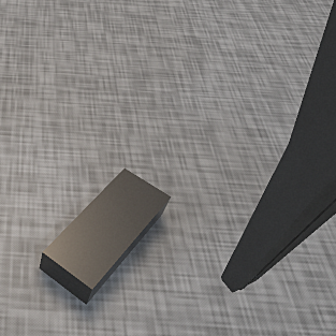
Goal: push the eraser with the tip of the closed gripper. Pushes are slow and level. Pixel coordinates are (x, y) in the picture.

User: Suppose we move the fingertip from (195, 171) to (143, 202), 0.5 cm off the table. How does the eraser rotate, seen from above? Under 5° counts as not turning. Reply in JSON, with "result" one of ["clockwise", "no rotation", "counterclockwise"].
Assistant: {"result": "no rotation"}
